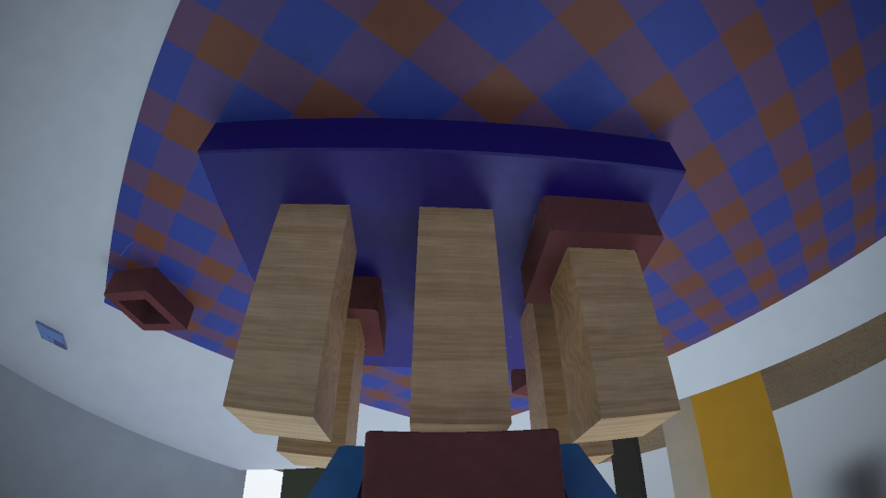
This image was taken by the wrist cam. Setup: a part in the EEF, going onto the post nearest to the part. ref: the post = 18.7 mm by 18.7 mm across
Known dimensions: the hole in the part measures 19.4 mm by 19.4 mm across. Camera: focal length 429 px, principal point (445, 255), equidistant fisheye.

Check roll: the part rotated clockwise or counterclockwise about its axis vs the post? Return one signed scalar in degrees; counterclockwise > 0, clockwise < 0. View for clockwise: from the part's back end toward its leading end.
3
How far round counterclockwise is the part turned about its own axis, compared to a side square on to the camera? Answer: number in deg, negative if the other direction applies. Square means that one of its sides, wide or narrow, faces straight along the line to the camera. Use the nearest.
-2
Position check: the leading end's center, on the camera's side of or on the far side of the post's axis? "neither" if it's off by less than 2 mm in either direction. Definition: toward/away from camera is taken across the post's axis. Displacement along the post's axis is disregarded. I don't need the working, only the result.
camera's side
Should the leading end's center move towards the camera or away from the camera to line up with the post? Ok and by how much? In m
0.0037 m away
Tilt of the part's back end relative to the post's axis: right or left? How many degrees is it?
0°
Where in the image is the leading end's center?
(459, 452)
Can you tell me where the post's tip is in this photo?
(457, 436)
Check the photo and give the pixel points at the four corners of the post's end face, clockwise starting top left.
(409, 423), (511, 423), (495, 447), (411, 446)
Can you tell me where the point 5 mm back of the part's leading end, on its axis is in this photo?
(460, 477)
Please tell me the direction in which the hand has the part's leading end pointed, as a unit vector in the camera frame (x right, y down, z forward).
[0.00, -0.78, 0.63]
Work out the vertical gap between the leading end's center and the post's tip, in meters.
0.0042
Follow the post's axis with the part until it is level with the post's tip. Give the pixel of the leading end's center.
(459, 432)
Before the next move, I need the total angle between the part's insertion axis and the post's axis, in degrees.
0
